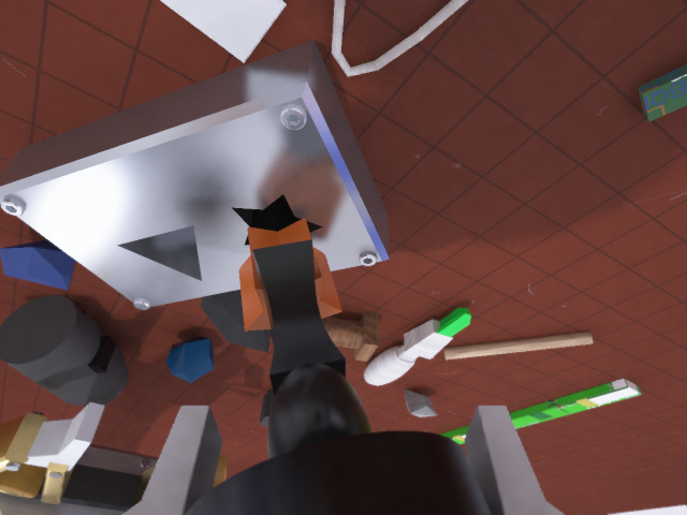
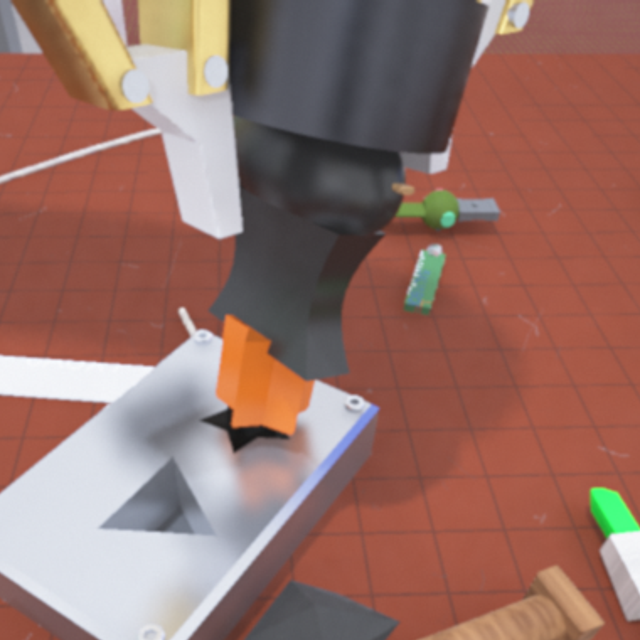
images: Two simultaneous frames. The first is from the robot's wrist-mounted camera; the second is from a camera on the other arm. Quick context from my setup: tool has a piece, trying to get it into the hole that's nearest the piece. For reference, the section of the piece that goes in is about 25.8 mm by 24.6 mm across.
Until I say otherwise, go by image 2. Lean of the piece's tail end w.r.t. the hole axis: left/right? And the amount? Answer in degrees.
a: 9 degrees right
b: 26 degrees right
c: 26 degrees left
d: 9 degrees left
a
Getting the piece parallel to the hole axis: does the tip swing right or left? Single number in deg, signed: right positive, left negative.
+9
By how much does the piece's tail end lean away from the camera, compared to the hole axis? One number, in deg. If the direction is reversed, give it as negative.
+14
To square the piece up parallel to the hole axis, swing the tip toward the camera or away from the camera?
away
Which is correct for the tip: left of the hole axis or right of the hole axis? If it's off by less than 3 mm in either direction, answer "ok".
right
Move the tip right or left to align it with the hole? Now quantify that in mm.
3.6 mm left
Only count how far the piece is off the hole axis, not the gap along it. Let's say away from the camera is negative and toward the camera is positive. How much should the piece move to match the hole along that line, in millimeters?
-2.3 mm
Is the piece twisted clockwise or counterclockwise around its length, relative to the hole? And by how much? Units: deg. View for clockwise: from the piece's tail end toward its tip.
21 degrees clockwise
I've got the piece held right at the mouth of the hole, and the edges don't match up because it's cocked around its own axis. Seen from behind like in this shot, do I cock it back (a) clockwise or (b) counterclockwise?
b
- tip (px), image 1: (280, 249)
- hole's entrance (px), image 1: (275, 227)
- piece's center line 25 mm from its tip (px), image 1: (294, 316)
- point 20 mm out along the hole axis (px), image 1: (265, 283)
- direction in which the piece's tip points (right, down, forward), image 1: [-0.23, -0.69, 0.69]
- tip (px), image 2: (262, 411)
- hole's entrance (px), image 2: (248, 419)
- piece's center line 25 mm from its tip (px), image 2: (278, 322)
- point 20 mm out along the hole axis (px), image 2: (247, 361)
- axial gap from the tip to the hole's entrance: 5.2 mm
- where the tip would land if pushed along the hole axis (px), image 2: (261, 425)
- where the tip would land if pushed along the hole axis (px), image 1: (282, 236)
